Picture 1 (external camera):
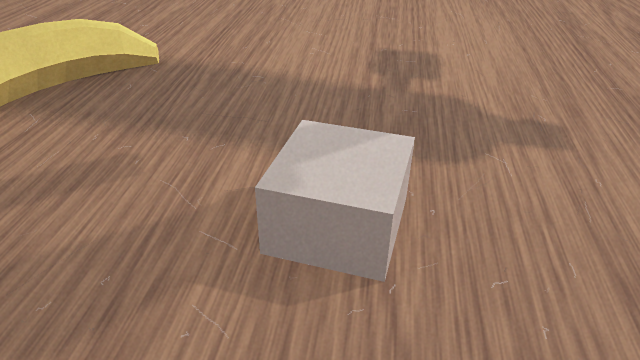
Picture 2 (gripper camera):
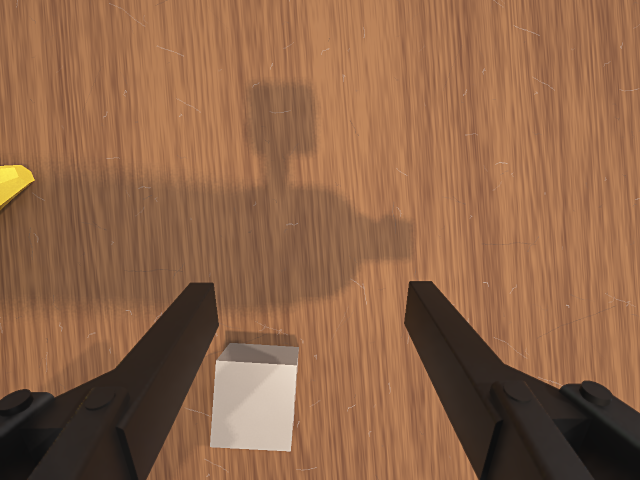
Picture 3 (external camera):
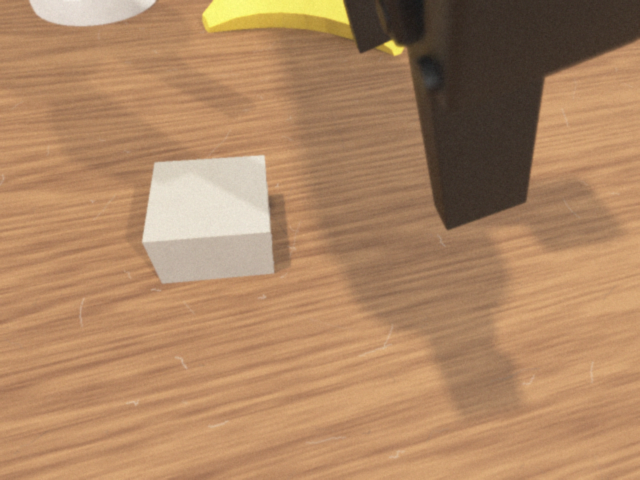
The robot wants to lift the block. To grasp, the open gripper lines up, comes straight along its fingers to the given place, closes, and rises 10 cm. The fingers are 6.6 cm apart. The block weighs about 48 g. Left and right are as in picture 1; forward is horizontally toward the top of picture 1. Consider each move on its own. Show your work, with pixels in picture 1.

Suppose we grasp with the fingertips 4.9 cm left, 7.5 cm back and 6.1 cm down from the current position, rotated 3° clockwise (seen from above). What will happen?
Open fingertips: [228, 189] and [438, 228]
Their height above the table: 2.2 cm
Way in: clear.
The fingers overlap it by 0.6 cm from their tips.
Width at the pads: 4.1 cm
Once gripped, the pads press on it head-on.
Weight: about 48 g
Center of mass: [339, 193]
The pads can hold that.
Answer: It's held firmly, and lifts cleanly.

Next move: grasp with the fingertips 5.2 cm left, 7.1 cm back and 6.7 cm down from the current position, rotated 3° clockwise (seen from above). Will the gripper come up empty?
Open fingertips: [221, 197] and [420, 235]
Their height above the table: 1.6 cm
Way in: clear.
The fingers overlap it by 1.3 cm from their tips.
Width at the pads: 4.2 cm
Once gripped, the pads press on it head-on.
Weight: about 48 g
Center of mass: [339, 193]
The pads can hold that.
Answer: No
